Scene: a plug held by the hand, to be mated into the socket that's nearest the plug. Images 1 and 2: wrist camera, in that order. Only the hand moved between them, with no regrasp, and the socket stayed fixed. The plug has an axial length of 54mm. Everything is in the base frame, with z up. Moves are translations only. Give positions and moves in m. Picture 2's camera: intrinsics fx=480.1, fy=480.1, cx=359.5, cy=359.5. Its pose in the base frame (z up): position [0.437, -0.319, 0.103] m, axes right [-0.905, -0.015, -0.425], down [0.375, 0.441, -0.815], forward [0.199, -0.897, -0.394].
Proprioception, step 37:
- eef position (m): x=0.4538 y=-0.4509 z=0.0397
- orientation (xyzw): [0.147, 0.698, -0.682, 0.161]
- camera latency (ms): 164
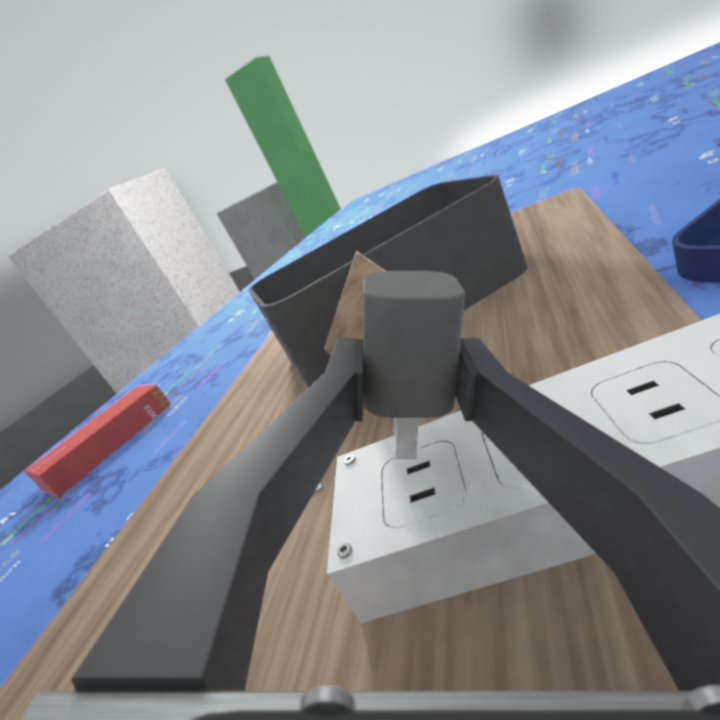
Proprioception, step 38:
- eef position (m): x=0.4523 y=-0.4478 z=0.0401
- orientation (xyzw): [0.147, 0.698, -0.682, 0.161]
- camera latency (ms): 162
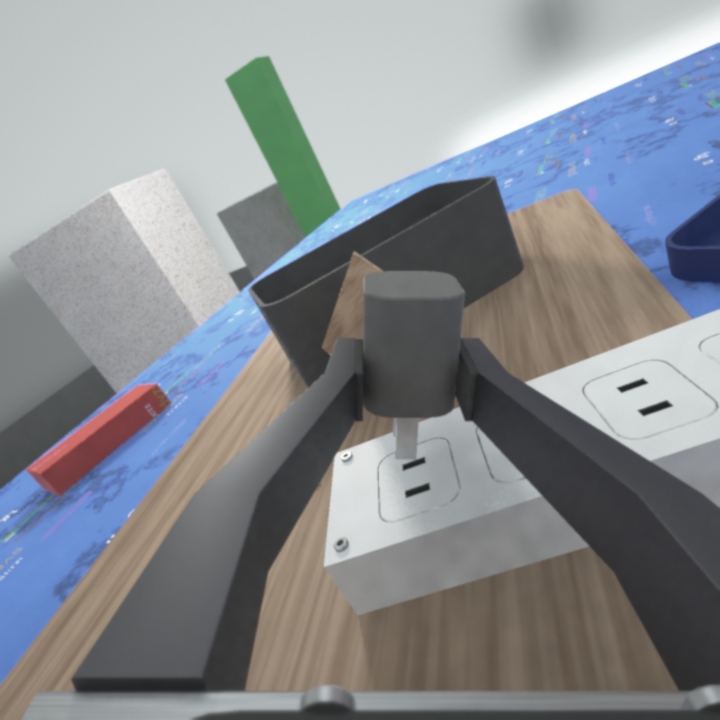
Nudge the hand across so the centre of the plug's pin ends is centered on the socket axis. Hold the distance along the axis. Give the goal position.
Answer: x=0.4521 y=-0.4418 z=0.0401
